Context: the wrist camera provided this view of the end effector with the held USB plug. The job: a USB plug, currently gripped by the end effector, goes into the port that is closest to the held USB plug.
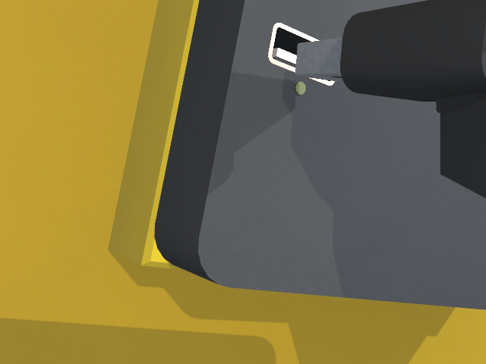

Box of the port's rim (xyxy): [271, 26, 336, 82]
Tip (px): (327, 64)
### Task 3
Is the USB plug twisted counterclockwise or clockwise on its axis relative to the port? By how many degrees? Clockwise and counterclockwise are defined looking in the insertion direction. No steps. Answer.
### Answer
Counterclockwise, 10.5 deg
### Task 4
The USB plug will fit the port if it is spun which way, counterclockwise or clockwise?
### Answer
clockwise
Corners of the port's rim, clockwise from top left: (277, 26), (336, 52), (331, 82), (271, 58)
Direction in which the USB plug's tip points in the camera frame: [-0.54, -0.13, 0.83]
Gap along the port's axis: 6.0 mm
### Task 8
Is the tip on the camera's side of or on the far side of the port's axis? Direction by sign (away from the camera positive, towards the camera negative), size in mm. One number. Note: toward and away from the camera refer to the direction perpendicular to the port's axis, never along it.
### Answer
-1.4
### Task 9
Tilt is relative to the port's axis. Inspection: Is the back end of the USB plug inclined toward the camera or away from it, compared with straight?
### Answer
The back end is inclined 1.9° toward the camera.
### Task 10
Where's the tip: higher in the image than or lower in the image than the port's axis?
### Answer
Lower
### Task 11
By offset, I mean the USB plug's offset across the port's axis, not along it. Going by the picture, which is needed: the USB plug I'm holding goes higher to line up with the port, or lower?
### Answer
higher
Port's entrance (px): (305, 55)
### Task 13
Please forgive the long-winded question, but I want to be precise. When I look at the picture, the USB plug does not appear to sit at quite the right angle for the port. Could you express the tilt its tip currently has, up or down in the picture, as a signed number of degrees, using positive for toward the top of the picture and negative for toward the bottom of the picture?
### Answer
+3.8°
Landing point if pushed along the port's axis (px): (300, 69)
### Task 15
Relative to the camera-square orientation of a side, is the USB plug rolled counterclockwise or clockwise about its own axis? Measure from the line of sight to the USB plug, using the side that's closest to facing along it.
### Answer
Clockwise
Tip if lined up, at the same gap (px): (332, 49)
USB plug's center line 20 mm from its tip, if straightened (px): (448, 43)
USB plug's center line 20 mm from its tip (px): (445, 55)
